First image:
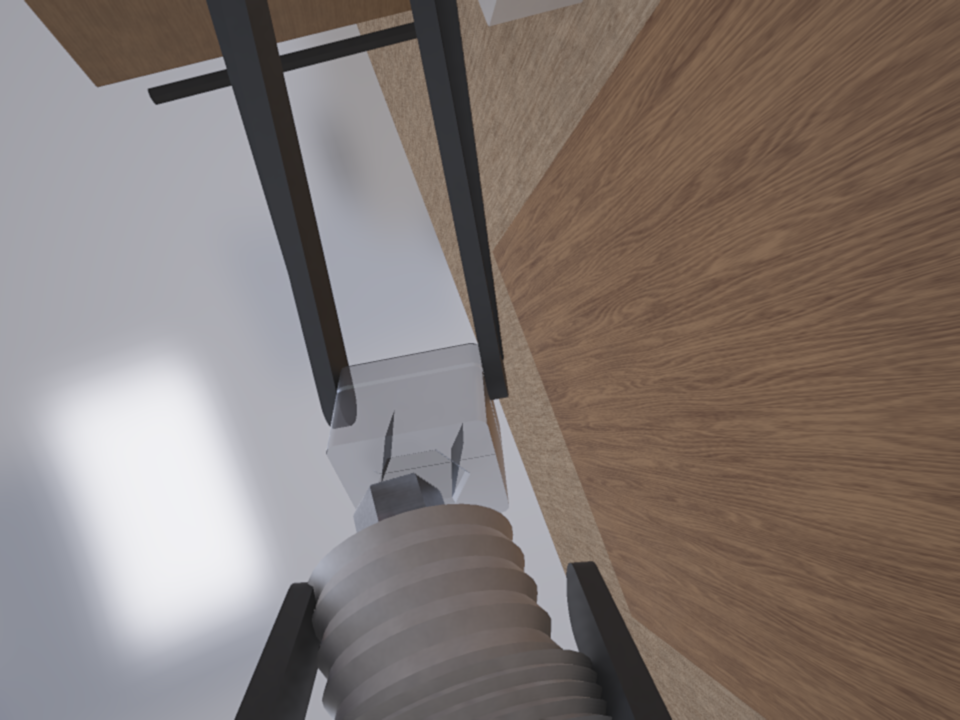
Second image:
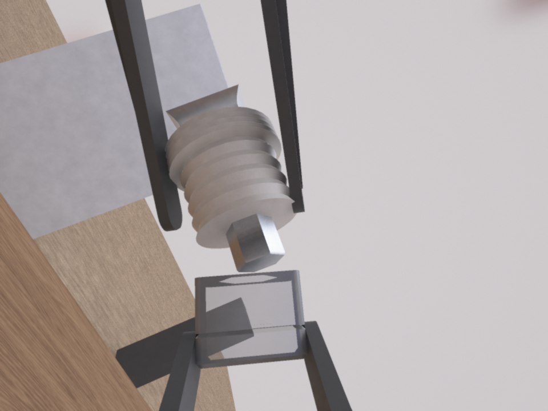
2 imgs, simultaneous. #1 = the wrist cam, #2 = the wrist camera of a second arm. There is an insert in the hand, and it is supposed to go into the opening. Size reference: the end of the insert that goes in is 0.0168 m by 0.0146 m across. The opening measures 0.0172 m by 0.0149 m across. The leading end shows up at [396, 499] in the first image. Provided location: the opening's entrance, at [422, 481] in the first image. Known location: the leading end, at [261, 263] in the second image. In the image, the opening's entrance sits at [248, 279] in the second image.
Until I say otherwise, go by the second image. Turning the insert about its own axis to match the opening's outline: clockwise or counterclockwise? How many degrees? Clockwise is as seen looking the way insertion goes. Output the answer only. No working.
counterclockwise, 9.3°
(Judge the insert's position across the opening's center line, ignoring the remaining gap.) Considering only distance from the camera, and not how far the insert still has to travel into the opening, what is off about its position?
It is too close to the camera
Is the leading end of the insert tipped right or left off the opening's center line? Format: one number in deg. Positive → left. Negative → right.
-14.4
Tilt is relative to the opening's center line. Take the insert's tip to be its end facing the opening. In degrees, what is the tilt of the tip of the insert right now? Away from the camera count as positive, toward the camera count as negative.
-6.9°
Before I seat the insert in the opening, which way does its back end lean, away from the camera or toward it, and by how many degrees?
Away from the camera, by 6.9 degrees.
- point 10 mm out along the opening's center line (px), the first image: [421, 524]
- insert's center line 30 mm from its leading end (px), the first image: [439, 655]
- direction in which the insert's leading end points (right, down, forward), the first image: [-0.32, -0.66, 0.68]
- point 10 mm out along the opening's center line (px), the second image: [246, 249]
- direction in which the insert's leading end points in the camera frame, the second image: [0.33, 0.85, -0.40]
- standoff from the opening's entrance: 4.7 mm
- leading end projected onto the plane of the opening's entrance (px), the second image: [262, 277]
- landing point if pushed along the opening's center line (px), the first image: [397, 480]
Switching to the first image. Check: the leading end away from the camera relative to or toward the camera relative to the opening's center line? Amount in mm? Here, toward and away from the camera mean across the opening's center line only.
toward, 0.1 mm
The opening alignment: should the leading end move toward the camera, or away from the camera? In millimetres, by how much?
away, 0.1 mm
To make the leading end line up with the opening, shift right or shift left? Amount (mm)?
right, 4.9 mm
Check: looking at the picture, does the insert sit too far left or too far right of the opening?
Too far left
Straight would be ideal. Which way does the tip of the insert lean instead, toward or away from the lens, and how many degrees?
Toward the lens, 2.6°
